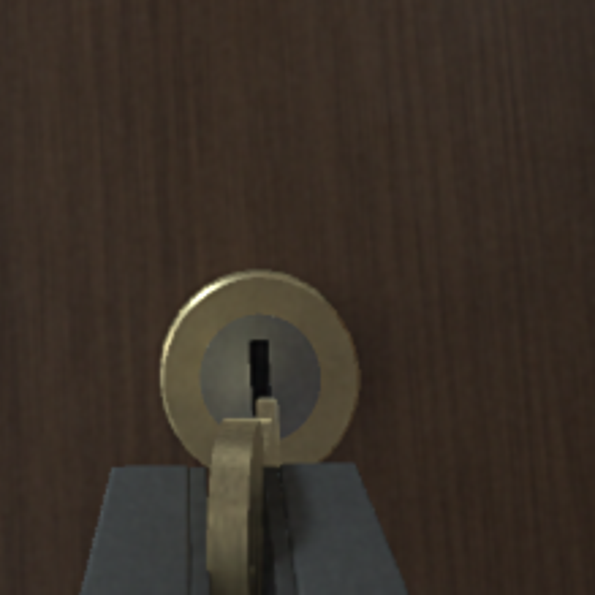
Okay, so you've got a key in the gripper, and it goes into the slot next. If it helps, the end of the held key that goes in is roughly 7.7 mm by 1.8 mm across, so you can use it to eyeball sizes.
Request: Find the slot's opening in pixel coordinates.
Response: (260, 377)

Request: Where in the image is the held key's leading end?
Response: (270, 421)

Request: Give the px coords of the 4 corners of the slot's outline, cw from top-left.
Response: (247, 340), (268, 339), (272, 415), (252, 416)

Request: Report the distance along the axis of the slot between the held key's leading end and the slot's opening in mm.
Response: Hard to tell from nearly end-on: probably 0 to 11 mm. A look from the side would help.

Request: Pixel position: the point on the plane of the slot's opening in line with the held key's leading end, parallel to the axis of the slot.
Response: (266, 404)

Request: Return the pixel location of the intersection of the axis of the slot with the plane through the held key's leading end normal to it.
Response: (264, 393)

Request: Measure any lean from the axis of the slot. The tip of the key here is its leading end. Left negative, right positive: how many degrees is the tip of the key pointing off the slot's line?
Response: 7°

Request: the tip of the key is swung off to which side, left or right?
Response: right

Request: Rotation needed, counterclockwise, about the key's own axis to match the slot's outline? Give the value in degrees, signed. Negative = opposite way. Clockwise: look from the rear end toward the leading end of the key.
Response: 2

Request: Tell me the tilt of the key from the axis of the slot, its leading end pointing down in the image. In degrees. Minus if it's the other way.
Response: 0

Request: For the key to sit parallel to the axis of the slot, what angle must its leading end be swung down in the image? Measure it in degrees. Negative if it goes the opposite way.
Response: 0

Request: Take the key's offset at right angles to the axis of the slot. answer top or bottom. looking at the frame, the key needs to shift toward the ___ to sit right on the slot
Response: top

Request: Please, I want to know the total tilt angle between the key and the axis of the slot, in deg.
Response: 7 degrees
